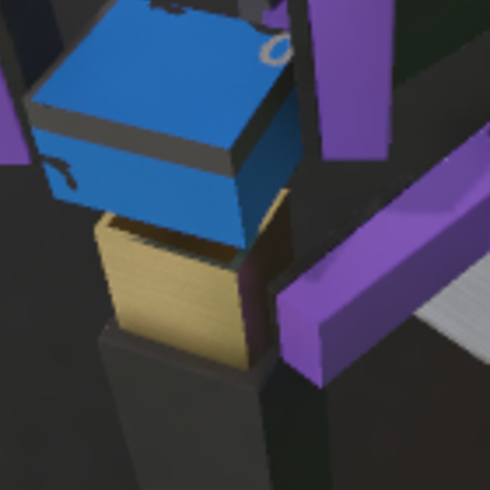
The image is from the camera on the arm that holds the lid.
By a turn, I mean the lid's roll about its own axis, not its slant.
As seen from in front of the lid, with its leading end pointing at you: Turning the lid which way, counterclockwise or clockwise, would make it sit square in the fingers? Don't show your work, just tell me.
Clockwise
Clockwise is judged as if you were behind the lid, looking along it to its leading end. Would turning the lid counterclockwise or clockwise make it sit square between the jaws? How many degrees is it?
19.9° counterclockwise
